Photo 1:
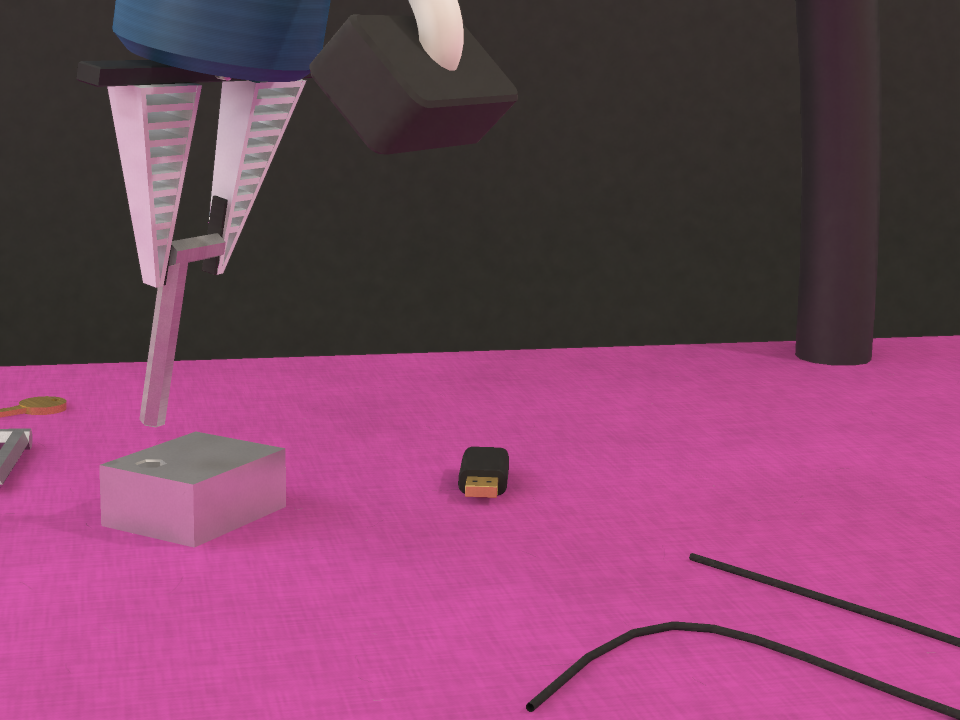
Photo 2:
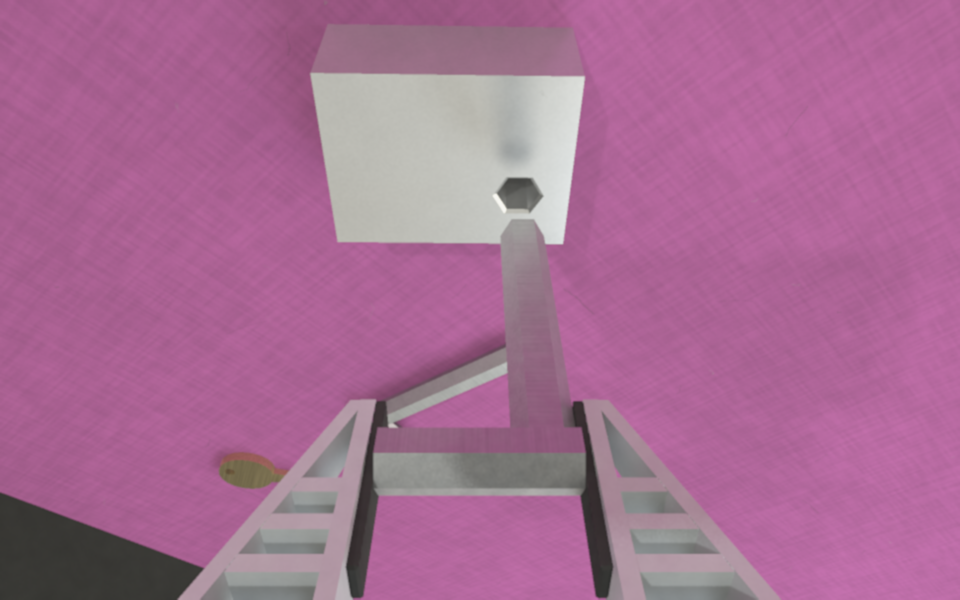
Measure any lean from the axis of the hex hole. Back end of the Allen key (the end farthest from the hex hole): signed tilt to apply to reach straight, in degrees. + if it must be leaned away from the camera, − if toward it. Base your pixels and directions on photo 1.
7°
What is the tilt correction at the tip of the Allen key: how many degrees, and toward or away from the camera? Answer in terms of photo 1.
7° toward the camera
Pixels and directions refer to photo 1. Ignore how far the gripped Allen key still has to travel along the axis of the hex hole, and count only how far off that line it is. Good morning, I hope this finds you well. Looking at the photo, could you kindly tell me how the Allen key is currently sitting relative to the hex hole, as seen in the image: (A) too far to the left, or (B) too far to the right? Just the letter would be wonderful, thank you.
B
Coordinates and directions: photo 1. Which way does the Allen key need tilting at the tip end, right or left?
Right
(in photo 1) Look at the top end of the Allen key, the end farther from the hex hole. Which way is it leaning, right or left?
Right
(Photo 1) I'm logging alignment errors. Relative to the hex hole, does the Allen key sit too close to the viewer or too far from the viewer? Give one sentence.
It sits too close to the viewer.
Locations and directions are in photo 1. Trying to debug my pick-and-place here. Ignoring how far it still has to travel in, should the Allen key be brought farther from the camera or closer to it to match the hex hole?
Farther
